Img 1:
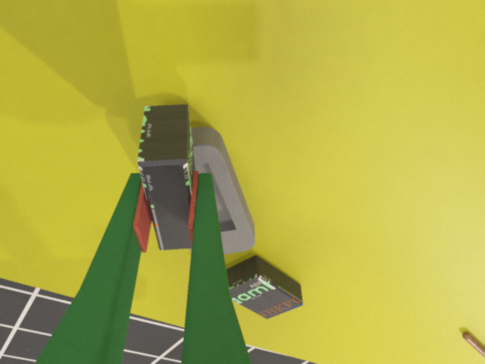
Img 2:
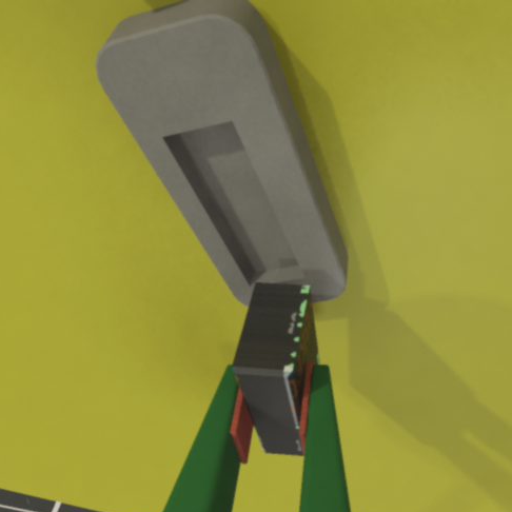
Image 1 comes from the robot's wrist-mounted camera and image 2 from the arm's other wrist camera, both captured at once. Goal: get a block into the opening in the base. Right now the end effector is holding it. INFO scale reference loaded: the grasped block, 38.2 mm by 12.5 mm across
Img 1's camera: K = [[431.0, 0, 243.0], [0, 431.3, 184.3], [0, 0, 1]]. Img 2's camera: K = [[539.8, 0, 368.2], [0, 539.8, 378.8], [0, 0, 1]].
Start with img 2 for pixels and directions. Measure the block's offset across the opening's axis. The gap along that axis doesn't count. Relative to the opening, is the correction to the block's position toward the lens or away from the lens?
Toward the lens
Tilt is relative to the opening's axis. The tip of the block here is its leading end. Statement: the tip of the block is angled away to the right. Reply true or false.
true
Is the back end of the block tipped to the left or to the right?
left
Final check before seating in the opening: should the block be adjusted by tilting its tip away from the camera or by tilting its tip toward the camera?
It should be adjusted by tilting its tip 2° away from the camera.
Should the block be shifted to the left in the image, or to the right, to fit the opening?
It should be shifted to the left.
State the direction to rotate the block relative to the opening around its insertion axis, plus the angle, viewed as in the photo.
counterclockwise, 14°
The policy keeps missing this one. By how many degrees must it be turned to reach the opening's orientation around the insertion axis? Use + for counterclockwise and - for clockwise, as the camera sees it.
14°
